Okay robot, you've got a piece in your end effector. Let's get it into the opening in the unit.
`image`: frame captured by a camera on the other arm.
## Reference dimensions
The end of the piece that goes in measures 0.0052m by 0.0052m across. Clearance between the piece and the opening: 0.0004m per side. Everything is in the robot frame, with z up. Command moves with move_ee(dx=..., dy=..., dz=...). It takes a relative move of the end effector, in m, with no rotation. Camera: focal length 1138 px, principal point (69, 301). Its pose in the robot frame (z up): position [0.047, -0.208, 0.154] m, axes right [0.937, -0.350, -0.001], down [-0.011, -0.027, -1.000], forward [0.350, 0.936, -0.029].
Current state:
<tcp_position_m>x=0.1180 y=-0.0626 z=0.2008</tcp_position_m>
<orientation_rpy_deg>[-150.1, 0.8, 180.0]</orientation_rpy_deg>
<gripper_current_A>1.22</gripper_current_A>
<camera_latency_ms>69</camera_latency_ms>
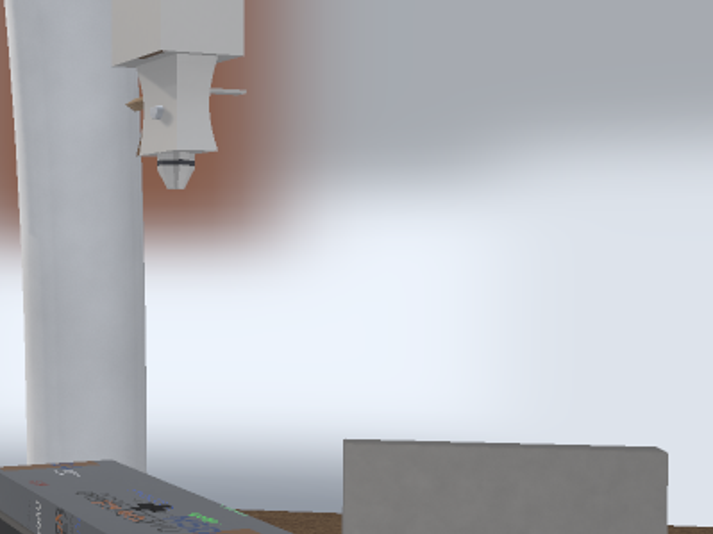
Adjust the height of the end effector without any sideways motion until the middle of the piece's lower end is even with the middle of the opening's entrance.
move_ee(dx=0.0000, dy=0.0000, dz=-0.0453)
